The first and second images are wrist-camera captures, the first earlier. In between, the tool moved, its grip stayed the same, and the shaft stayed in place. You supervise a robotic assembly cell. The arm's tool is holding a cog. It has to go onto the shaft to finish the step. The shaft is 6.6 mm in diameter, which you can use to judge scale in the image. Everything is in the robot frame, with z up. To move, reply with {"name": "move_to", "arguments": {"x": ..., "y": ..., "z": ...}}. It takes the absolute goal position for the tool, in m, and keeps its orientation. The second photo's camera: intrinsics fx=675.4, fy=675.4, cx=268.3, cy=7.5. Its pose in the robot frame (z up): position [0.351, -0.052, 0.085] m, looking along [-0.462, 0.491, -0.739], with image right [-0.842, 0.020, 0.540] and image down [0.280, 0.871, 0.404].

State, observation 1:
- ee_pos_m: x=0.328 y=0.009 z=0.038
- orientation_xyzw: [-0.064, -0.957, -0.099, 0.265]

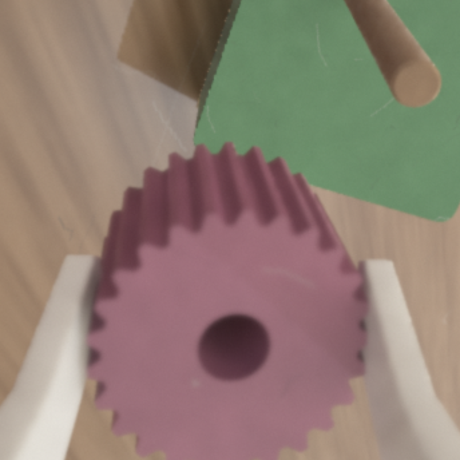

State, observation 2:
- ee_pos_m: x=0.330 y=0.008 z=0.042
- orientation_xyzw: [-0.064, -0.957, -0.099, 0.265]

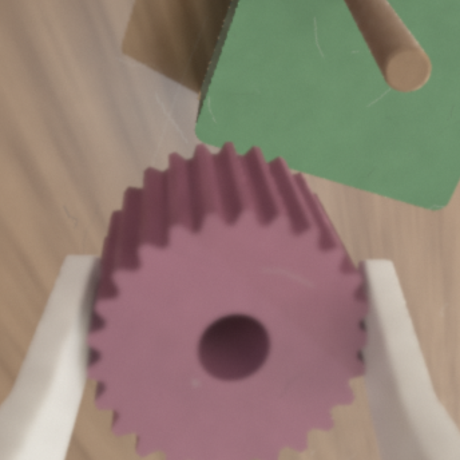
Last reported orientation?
[-0.064, -0.957, -0.099, 0.265]
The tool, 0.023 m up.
{"name": "move_to", "arguments": {"x": 0.330, "y": 0.008, "z": 0.065}}
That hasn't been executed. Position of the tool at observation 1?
x=0.328 y=0.009 z=0.038
